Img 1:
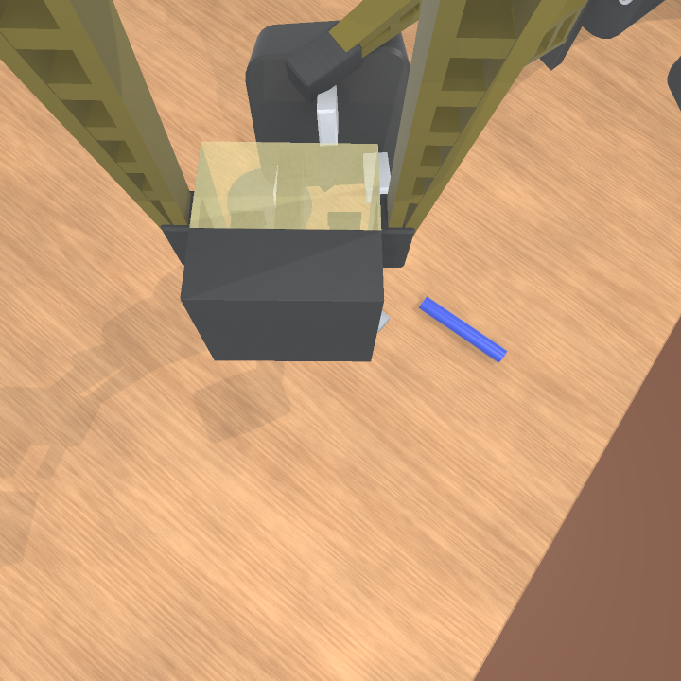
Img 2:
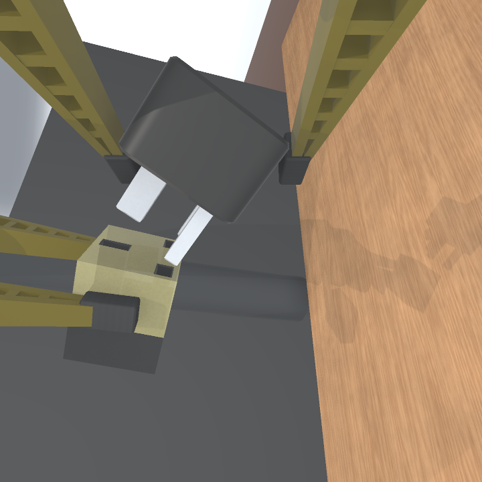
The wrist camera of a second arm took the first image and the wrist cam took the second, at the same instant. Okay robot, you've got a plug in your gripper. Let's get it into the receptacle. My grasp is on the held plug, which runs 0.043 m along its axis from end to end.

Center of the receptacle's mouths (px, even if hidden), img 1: (294, 191)
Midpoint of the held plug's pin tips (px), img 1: (329, 161)
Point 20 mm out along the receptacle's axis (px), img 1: (297, 120)
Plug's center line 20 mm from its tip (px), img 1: (330, 123)
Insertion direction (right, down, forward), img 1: [0.00, 0.92, -0.39]
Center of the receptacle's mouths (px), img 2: (139, 250)
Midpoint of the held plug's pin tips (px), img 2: (151, 228)
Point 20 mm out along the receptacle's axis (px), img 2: (151, 191)
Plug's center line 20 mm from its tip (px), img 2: (188, 173)
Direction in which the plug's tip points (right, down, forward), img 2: [-0.59, 0.77, 0.24]
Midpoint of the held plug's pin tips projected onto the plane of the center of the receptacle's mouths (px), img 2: (144, 261)
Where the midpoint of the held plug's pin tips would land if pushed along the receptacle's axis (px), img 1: (329, 200)
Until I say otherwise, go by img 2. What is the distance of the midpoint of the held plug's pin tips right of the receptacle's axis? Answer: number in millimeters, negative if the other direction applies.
2.2
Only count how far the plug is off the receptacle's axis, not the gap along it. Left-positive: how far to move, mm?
2.2 mm
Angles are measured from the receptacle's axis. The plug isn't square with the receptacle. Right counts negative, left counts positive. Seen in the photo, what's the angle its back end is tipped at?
-20°
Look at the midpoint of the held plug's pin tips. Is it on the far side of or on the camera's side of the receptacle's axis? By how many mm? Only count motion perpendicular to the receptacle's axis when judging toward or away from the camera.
7.8 mm to the camera's side
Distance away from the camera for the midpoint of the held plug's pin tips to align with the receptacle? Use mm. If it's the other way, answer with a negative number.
7.8
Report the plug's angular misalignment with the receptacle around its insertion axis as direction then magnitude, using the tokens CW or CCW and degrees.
CW 5
